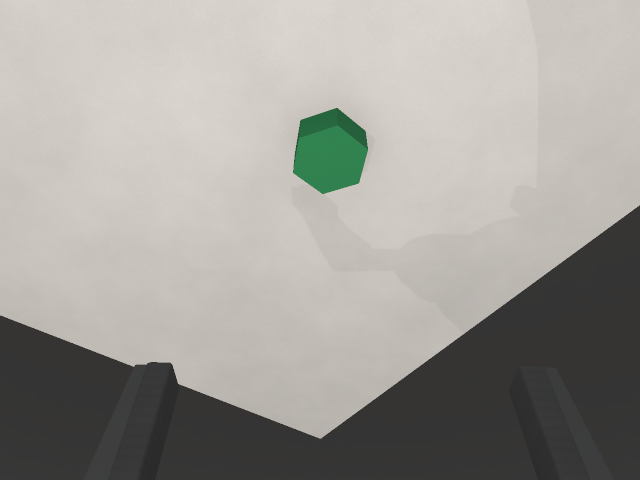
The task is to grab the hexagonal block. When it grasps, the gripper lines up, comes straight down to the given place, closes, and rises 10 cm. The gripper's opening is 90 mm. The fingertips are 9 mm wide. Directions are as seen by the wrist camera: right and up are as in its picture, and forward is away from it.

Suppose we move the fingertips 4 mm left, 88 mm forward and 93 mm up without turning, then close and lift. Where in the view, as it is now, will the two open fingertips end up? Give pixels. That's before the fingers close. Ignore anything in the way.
(224, 111) and (427, 112)

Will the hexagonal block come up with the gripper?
No
